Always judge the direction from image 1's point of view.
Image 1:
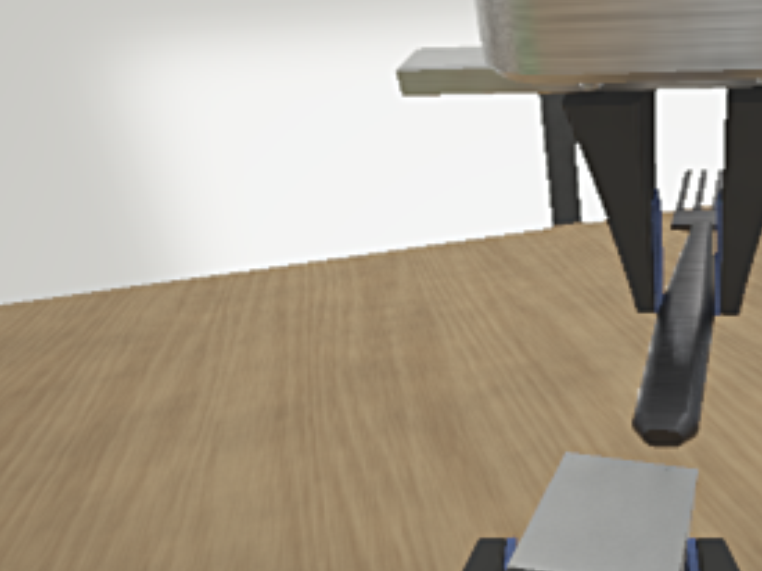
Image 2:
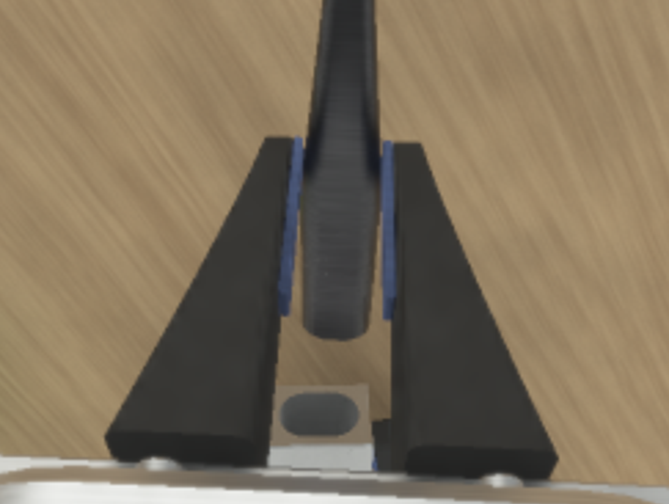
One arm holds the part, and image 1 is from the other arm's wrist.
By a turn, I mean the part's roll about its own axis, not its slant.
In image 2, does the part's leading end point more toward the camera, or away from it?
away

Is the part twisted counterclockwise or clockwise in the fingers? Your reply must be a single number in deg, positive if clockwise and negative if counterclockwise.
0.0
